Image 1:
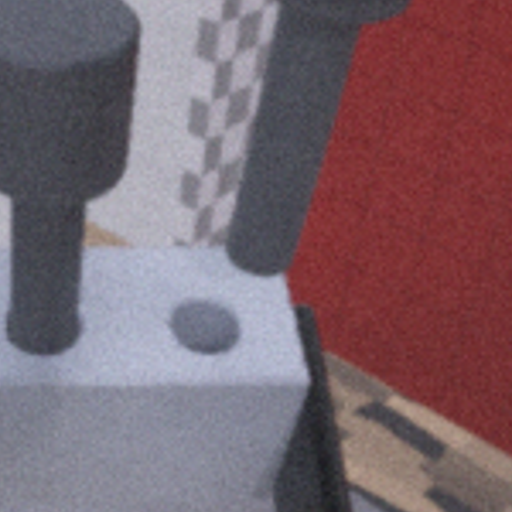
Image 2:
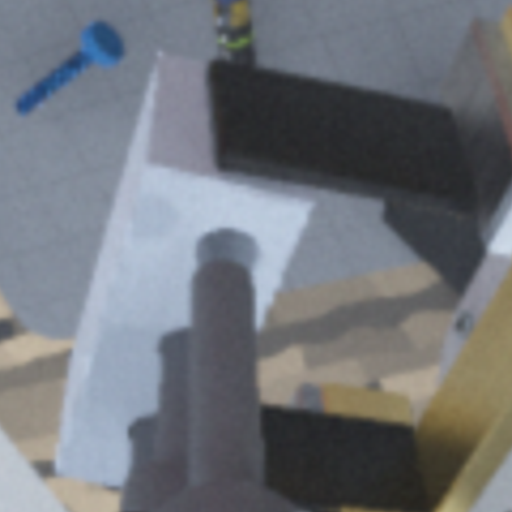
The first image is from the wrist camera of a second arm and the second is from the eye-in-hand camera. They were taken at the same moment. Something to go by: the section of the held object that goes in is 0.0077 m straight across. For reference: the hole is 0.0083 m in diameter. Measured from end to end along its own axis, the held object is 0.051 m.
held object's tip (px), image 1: (259, 251)
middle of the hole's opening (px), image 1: (205, 324)
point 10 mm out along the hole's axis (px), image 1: (218, 263)
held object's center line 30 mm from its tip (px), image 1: (317, 26)
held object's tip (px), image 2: (222, 283)
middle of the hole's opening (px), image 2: (226, 254)
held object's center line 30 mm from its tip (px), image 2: (226, 482)
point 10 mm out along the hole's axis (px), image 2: (223, 309)
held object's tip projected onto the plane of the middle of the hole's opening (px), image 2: (225, 225)
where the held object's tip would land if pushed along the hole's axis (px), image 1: (243, 315)
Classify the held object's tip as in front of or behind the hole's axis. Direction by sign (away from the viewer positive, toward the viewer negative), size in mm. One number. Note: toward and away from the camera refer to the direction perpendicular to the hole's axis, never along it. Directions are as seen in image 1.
3
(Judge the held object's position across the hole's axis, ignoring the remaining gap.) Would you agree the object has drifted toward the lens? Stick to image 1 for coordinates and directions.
No
